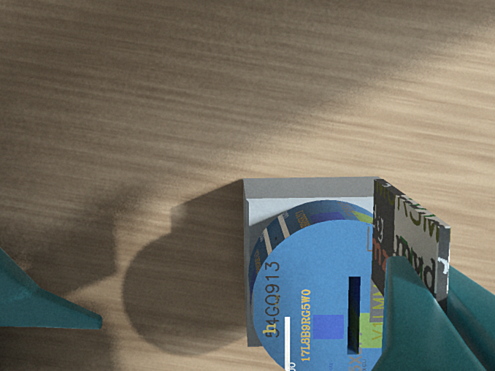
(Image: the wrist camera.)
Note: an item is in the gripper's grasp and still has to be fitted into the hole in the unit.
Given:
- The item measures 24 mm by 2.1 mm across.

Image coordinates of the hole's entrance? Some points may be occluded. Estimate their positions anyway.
(353, 315)
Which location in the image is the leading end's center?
(376, 229)
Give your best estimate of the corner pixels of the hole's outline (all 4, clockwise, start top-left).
(348, 276), (360, 276), (358, 354), (347, 354)
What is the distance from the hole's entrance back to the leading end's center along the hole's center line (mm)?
29.1
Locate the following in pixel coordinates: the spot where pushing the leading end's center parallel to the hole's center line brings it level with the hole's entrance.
(344, 195)
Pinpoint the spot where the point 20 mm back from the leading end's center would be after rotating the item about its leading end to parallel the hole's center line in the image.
(411, 266)
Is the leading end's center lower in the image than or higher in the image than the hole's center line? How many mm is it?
38.0 mm higher
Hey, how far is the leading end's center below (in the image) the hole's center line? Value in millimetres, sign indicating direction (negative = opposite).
-38.0
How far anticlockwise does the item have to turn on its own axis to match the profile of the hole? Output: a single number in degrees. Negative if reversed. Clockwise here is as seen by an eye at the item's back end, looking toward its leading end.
0
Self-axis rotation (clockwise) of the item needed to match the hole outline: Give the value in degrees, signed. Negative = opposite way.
0
